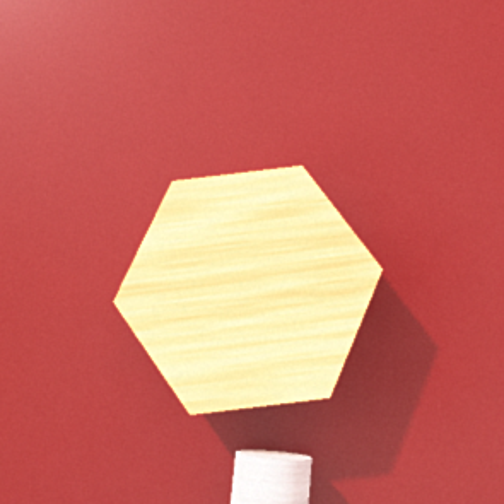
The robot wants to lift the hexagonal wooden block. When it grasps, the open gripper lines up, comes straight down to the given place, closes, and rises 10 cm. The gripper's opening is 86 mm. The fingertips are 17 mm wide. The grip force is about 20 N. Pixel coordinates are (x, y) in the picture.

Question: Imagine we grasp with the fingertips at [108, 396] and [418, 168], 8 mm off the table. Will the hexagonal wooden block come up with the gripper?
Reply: Yes.
